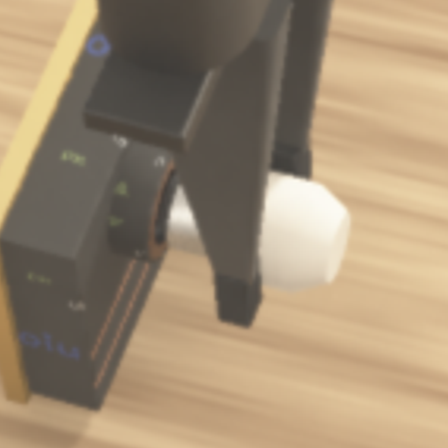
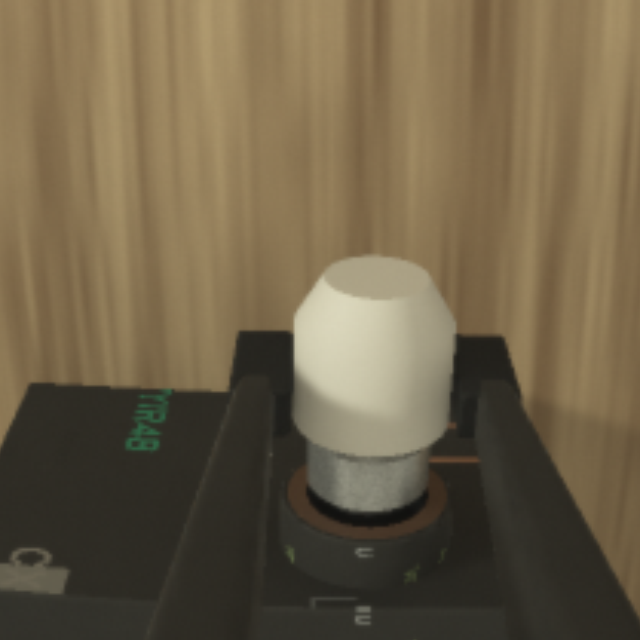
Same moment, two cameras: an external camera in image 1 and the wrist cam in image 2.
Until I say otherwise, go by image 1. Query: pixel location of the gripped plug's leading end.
[170, 202]
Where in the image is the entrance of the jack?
[169, 202]
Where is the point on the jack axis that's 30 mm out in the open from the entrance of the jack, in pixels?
[306, 239]
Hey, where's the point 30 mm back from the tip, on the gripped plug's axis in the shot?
[307, 239]
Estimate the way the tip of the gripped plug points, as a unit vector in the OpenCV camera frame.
[-0.95, -0.26, 0.19]
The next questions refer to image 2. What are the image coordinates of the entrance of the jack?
[367, 492]
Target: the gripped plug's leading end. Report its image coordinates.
[367, 491]
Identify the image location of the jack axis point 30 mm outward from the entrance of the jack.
[375, 320]
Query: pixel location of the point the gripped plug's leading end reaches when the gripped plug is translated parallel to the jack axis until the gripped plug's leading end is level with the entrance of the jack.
[367, 492]
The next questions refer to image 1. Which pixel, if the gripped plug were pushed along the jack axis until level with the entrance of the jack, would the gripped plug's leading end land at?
[169, 202]
